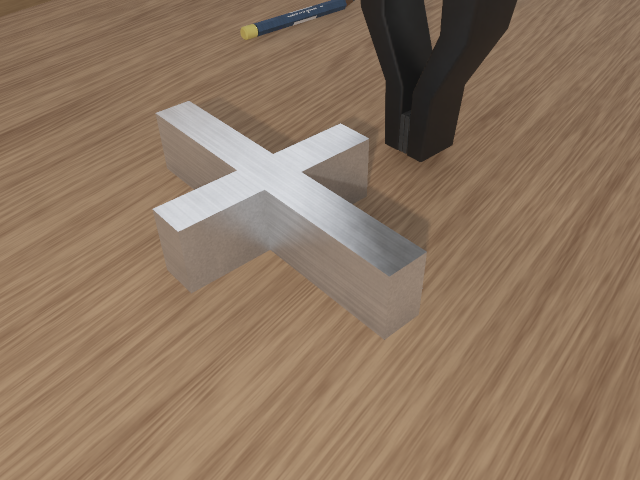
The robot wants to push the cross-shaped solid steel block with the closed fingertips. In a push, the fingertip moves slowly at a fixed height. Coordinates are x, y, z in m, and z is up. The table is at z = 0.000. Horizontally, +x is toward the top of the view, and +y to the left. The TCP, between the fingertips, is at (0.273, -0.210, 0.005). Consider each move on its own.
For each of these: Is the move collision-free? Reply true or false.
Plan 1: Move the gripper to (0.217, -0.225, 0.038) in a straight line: true
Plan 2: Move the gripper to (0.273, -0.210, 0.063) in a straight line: true
